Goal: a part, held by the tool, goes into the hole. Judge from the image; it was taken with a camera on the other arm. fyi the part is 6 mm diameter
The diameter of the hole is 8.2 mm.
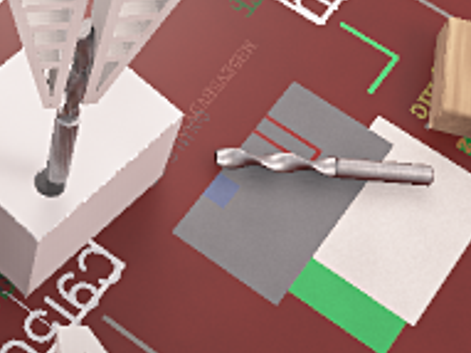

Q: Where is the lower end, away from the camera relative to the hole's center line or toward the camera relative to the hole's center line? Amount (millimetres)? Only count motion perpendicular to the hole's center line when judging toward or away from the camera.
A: 1.3 mm away
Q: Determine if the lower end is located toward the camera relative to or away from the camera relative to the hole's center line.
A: Away
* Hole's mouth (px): (50, 182)
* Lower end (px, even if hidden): (56, 174)
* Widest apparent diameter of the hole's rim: 32 px
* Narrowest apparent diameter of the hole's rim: 28 px
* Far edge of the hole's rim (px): (53, 168)
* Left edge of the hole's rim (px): (34, 178)
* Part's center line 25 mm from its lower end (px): (67, 121)
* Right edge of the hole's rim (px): (65, 185)
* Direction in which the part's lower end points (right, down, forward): [-0.01, 0.56, 0.83]
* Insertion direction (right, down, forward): [-0.02, 0.53, 0.85]
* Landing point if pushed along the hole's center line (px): (55, 179)
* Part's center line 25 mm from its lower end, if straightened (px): (68, 124)
